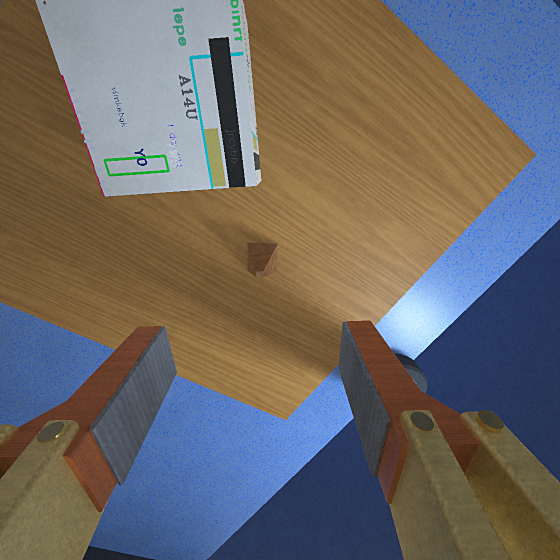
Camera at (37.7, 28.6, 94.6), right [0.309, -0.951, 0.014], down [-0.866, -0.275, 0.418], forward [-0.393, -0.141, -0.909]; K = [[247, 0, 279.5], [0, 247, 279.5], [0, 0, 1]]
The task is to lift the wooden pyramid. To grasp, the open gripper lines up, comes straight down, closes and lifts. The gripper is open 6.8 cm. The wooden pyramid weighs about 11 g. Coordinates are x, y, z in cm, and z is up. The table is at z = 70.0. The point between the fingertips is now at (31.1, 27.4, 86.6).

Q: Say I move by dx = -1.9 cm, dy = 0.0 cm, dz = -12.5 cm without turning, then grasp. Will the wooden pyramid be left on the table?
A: No.

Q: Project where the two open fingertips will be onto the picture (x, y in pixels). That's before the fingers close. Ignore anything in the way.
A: (222, 271) and (298, 269)

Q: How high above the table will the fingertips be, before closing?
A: 4.1 cm
